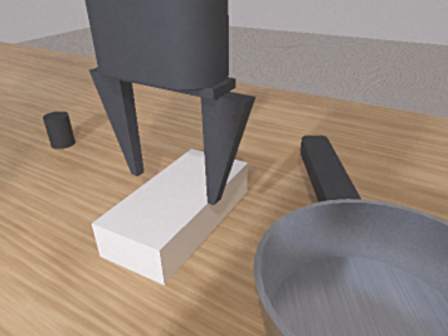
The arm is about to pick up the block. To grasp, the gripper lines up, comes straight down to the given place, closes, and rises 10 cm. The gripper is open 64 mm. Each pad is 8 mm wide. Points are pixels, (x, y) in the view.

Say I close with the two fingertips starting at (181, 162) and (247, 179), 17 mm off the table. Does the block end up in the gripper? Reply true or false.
true
